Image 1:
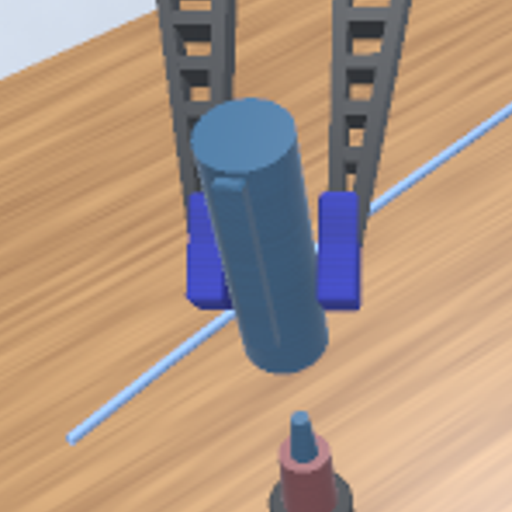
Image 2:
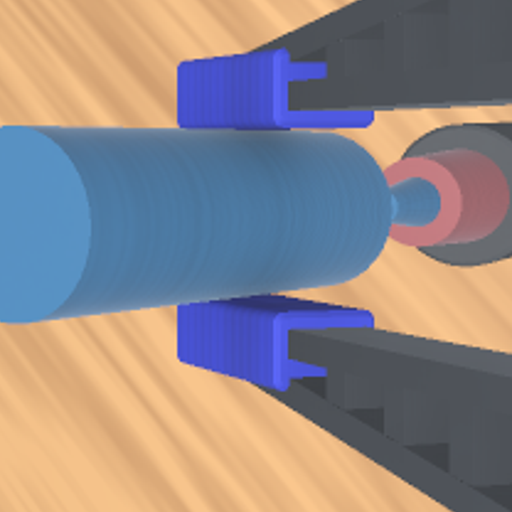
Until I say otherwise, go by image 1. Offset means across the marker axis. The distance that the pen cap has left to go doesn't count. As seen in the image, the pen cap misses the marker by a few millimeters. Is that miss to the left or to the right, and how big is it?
To the left, 0.7 mm
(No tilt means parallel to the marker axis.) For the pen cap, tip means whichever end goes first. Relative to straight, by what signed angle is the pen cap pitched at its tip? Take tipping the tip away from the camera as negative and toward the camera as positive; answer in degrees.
-6°
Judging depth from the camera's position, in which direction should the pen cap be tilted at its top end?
Away from the camera's position
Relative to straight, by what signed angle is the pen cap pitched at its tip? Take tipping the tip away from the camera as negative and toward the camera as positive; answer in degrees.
-6°
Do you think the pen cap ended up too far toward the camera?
No
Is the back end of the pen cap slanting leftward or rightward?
It slants leftward.
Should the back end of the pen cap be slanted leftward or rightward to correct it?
It should be slanted rightward.
